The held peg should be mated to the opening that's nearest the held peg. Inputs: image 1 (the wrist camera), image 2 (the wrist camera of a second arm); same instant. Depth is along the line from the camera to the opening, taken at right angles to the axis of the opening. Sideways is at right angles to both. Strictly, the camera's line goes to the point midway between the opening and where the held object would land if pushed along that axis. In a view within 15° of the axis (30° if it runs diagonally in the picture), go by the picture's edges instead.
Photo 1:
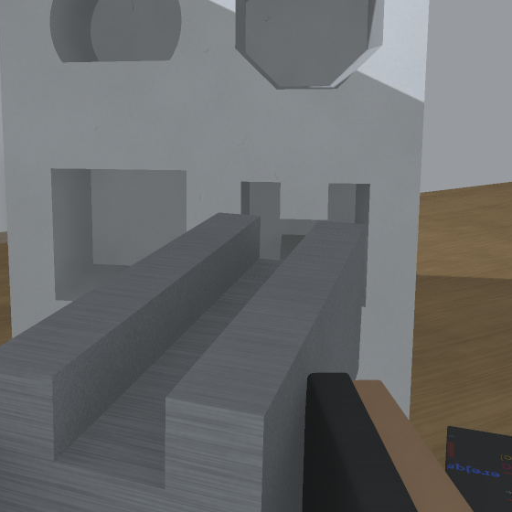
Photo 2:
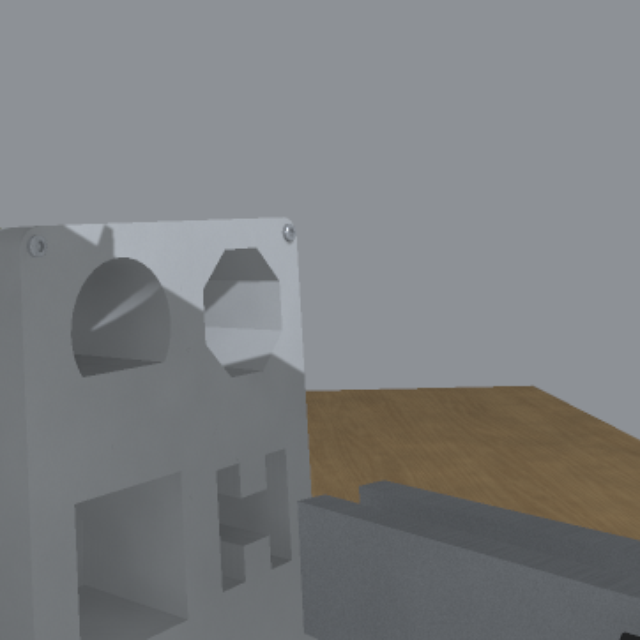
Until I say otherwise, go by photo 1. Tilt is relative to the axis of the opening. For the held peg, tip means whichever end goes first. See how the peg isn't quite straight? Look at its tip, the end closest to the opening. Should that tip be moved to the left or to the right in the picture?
Left
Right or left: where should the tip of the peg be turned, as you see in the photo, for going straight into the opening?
left
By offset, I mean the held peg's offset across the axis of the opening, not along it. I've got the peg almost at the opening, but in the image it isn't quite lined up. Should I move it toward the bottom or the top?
top
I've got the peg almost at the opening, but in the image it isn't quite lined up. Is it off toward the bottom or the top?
bottom
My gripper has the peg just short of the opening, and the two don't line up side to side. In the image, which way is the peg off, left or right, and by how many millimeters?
Left, 4 mm
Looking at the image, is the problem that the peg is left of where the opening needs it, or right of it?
It's left of it.
